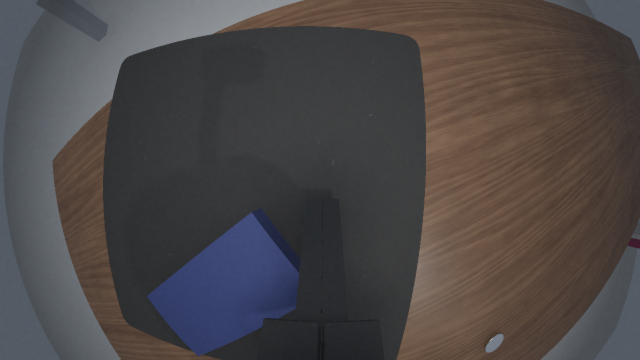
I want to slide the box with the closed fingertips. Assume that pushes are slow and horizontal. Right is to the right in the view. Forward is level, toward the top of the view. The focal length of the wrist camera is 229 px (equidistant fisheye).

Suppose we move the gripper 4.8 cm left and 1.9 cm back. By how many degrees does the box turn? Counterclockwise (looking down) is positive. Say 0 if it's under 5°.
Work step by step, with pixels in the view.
The push goes from (322, 208) to (251, 235).
In the view, it goes mostly left.
The center of mass is at (222, 294).
The push's line passes above the center of mass.
Pushing left, above the center of mass, turns it counterclockwise.
Answer: 10

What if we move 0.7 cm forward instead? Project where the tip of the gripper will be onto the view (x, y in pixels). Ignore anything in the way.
(322, 197)
